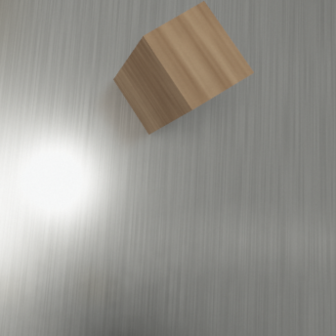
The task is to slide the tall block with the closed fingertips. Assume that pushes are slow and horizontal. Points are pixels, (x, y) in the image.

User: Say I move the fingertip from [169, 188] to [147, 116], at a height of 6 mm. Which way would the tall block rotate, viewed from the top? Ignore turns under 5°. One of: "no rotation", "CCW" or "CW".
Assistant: CW
